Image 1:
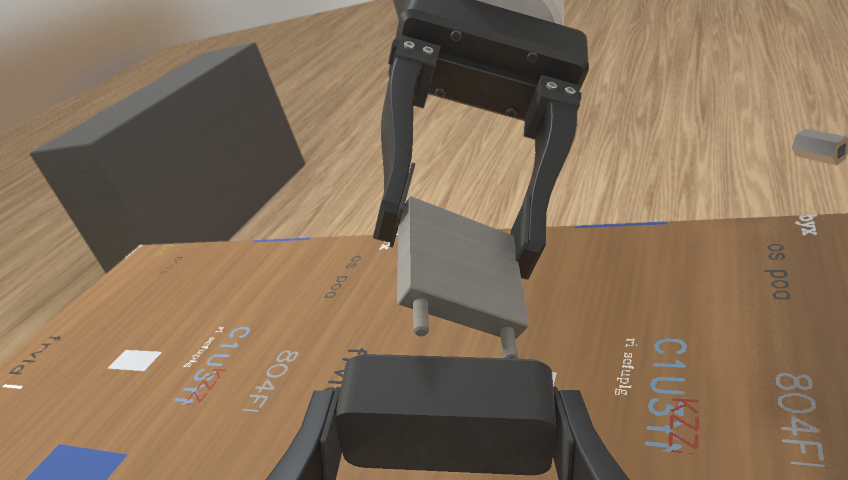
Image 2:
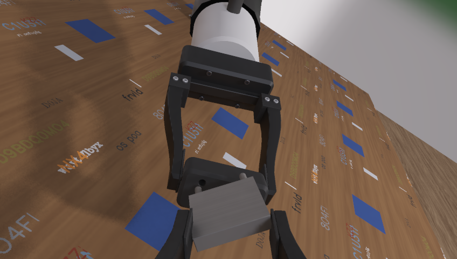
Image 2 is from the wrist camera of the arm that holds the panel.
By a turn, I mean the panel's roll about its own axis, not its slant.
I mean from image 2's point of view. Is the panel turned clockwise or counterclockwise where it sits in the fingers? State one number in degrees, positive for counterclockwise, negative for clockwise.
14
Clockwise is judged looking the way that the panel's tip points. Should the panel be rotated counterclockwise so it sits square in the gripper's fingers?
No
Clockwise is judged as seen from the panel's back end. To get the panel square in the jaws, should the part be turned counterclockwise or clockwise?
Clockwise
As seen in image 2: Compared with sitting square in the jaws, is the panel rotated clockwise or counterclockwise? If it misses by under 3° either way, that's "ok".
Counterclockwise
